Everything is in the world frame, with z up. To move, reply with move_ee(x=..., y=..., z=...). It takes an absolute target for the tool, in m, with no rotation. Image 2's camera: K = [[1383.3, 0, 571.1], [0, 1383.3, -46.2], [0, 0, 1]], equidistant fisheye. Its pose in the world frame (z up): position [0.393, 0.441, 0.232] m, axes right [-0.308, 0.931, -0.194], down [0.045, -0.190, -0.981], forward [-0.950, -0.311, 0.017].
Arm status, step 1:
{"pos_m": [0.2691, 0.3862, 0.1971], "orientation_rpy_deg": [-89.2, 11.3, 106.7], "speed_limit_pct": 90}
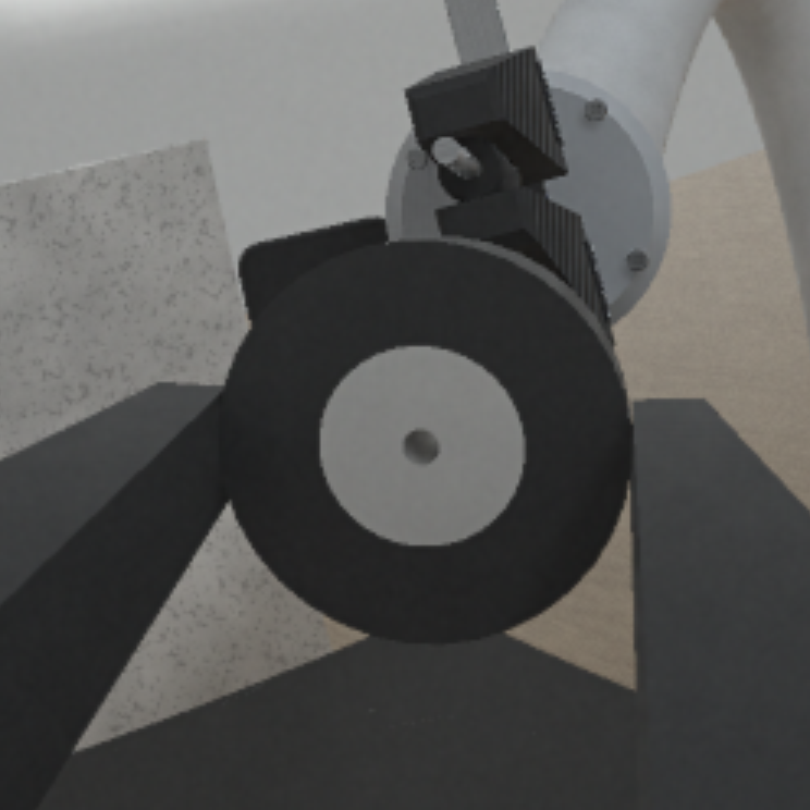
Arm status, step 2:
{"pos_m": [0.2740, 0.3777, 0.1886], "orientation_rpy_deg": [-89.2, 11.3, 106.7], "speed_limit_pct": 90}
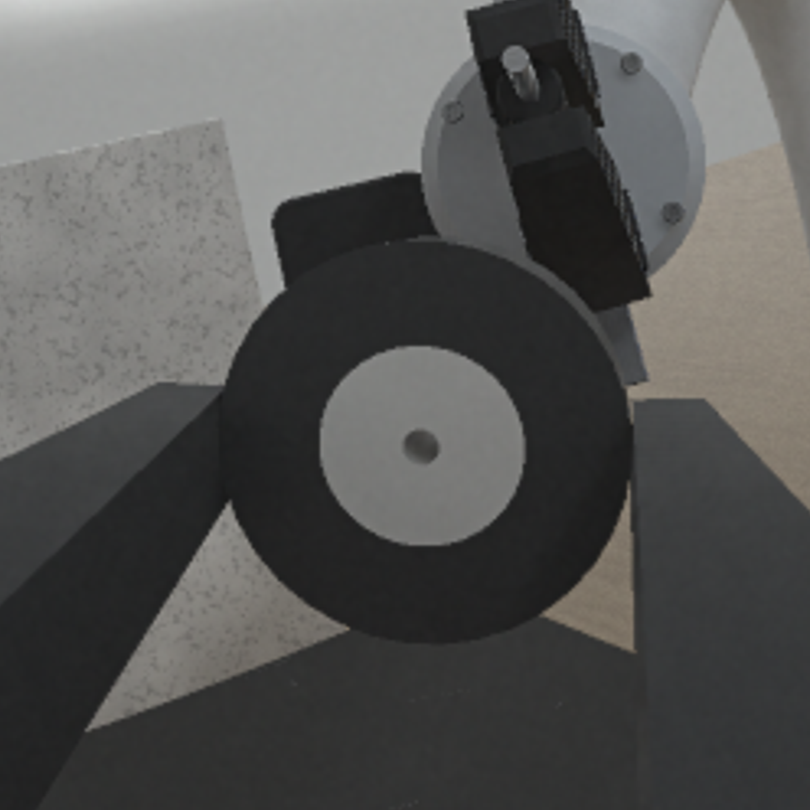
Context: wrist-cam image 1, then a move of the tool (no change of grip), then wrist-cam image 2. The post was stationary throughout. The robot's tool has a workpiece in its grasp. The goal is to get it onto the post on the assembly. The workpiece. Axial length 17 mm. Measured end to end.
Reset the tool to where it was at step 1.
move_ee(x=0.2691, y=0.3862, z=0.1971)
